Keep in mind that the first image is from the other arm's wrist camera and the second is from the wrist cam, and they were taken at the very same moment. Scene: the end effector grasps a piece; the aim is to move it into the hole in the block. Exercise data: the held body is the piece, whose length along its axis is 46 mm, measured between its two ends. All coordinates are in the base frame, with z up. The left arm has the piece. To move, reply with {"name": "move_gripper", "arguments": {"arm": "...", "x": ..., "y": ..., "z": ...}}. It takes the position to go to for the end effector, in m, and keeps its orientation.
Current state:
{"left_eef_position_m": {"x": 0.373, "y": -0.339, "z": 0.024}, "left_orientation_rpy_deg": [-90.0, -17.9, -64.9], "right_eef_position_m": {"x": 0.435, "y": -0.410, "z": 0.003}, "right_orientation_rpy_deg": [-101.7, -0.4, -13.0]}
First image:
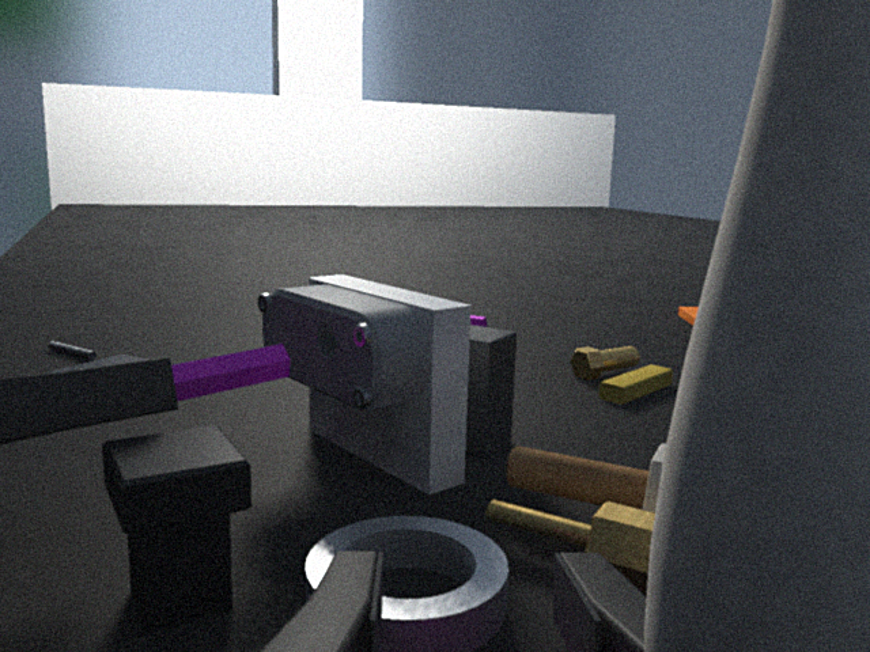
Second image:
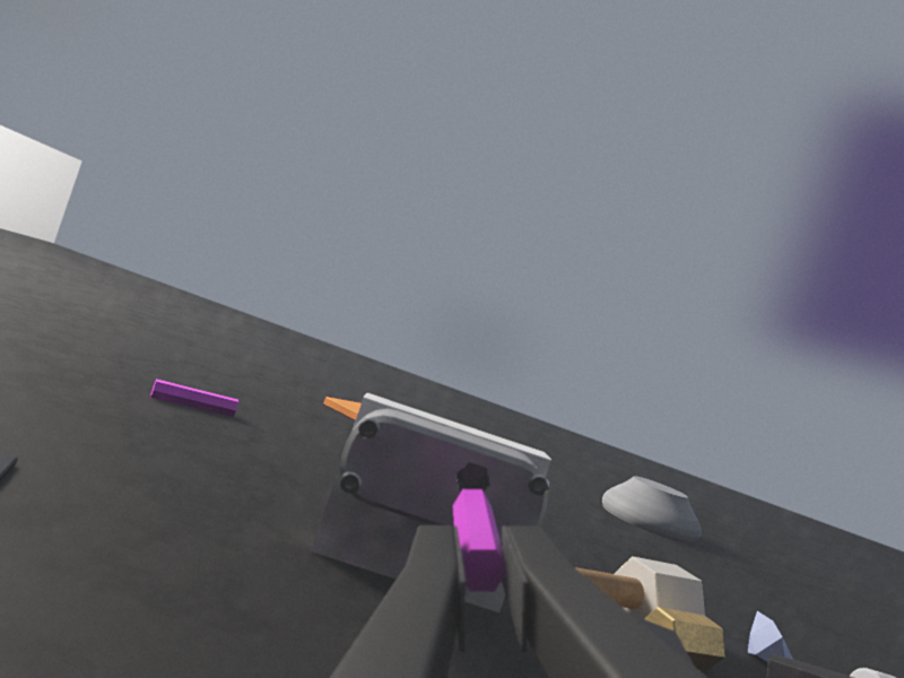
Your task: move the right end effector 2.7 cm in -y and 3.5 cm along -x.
{"name": "move_gripper", "arguments": {"arm": "right", "x": 0.400, "y": -0.437, "z": 0.003}}
